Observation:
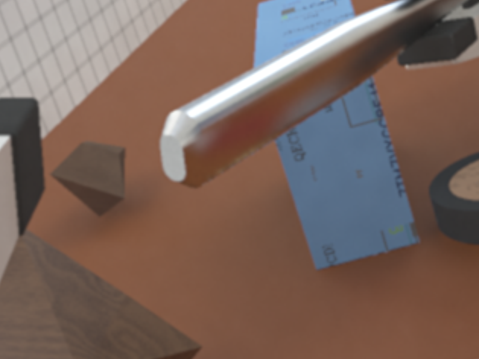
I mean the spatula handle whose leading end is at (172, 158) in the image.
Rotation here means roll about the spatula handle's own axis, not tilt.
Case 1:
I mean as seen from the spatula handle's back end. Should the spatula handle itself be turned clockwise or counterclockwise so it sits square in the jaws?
clockwise
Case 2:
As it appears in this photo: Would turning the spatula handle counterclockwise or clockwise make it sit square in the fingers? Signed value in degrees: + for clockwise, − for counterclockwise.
-12
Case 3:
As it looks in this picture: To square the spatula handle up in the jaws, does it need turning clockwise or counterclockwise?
counterclockwise
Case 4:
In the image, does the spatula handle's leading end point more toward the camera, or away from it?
toward
